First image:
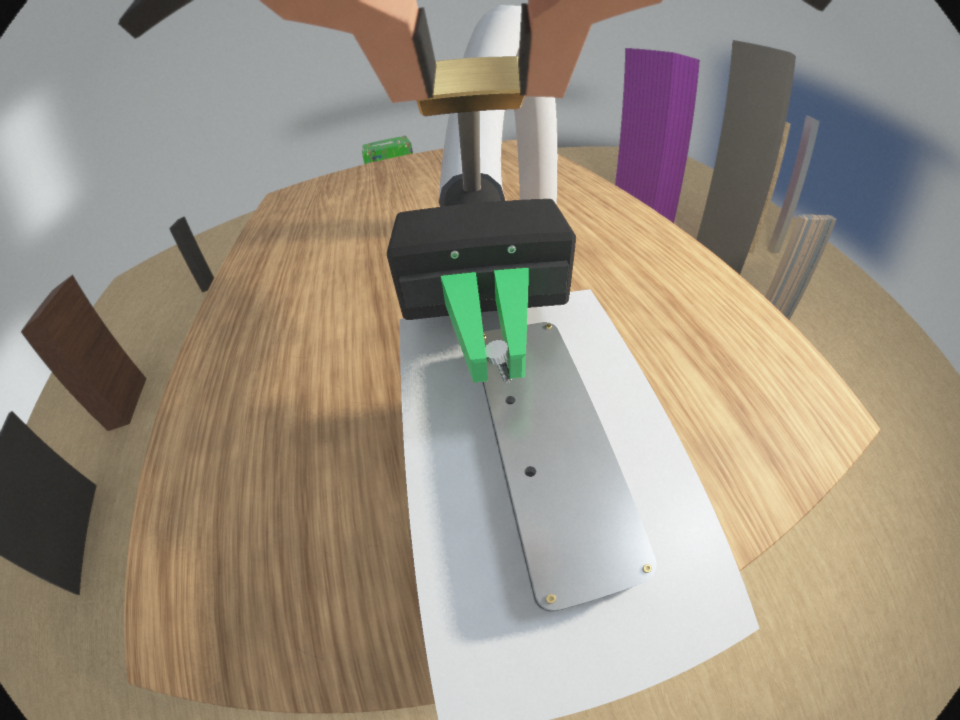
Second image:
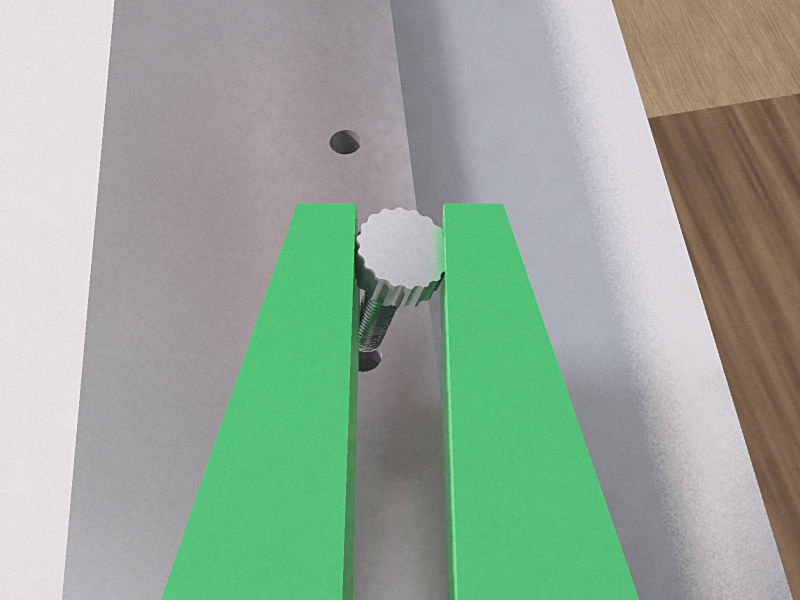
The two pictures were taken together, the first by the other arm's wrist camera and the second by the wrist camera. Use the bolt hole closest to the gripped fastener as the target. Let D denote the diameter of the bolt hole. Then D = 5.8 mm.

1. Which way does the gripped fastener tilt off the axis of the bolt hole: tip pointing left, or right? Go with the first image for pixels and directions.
right

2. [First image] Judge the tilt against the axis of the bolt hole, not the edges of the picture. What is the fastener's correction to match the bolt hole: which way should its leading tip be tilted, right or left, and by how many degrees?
Left, 13.5 degrees

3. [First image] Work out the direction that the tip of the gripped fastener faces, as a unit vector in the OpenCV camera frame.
[0.29, 0.65, 0.70]

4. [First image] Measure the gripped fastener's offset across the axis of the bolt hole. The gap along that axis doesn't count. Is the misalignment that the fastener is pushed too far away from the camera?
Yes

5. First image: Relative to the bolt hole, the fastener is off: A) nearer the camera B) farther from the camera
B

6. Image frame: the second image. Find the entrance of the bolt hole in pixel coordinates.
(363, 355)

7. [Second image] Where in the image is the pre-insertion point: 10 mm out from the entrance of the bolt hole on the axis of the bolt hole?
(361, 323)

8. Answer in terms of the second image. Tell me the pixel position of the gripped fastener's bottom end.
(364, 337)

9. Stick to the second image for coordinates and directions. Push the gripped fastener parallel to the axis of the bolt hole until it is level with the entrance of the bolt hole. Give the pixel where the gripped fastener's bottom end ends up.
(367, 379)

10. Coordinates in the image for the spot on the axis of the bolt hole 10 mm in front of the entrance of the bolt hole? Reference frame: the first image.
(510, 388)

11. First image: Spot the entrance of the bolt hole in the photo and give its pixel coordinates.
(510, 400)

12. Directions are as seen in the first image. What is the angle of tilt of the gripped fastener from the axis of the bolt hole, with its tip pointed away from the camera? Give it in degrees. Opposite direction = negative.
0.9

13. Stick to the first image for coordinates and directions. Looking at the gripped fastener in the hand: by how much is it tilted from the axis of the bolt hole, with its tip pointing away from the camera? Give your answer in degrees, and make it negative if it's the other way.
0.9

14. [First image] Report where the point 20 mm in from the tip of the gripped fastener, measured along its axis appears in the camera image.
(497, 354)

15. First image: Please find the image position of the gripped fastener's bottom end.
(507, 379)

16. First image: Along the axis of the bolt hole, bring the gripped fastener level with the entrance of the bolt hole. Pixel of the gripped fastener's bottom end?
(507, 394)

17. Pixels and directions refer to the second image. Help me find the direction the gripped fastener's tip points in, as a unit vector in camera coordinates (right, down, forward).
[-0.23, 0.50, 0.83]

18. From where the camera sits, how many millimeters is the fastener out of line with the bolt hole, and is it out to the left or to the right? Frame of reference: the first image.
1.2 mm, to the left

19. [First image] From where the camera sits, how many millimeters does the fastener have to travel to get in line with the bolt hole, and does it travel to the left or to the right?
1.2 mm, to the right

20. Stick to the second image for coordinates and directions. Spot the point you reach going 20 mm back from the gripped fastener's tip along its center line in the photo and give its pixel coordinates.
(397, 263)

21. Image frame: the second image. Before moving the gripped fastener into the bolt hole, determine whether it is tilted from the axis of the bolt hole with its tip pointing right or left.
left

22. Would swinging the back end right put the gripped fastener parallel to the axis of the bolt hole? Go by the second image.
no
